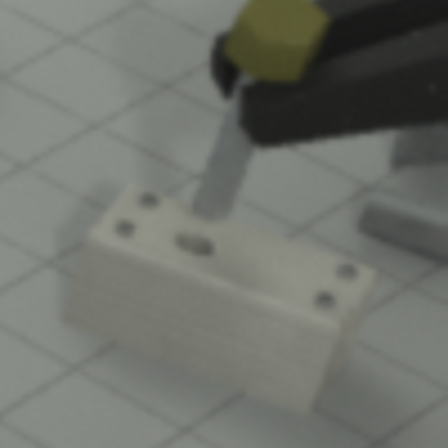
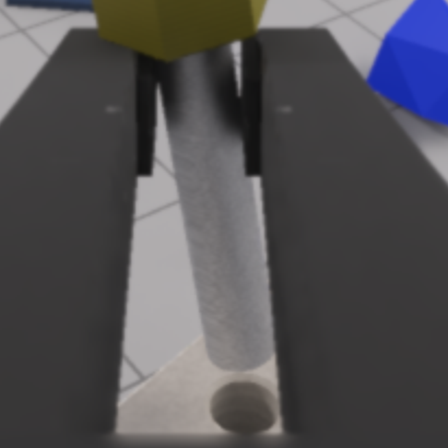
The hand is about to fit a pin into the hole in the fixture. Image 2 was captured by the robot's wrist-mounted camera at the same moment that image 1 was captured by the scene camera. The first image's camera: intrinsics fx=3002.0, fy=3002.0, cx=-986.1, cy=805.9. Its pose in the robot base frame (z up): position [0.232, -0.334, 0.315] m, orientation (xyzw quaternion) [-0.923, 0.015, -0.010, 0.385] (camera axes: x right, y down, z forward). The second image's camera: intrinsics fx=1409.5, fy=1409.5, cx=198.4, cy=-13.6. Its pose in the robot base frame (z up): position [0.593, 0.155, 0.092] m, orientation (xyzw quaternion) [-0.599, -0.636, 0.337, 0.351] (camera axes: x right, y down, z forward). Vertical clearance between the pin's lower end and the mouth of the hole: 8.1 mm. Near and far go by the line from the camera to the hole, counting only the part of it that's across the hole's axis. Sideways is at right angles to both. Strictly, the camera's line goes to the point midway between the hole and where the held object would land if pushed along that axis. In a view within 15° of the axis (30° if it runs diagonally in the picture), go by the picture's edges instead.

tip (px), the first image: [210, 210]
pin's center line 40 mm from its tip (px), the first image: [269, 53]
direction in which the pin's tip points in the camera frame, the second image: [0.14, 0.88, 0.46]
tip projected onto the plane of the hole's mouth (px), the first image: [198, 245]
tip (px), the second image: [242, 349]
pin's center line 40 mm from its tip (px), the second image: [186, 13]
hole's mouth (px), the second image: [244, 404]
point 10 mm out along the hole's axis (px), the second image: [250, 336]
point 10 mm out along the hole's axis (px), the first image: [211, 200]
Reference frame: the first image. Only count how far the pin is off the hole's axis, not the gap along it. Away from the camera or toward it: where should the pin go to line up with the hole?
Away from it
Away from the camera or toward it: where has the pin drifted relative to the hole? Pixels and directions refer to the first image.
Toward it
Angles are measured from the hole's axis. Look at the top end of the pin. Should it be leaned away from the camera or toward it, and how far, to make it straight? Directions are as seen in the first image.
Away from the camera, 11 degrees
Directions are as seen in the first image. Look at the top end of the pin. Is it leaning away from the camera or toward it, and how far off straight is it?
Toward the camera, 11 degrees
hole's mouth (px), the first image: [197, 243]
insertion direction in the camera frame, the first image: [-0.01, 0.71, 0.70]
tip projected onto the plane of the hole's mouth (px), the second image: [237, 403]
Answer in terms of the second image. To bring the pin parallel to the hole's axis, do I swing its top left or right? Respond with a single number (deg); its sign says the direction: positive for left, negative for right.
-11
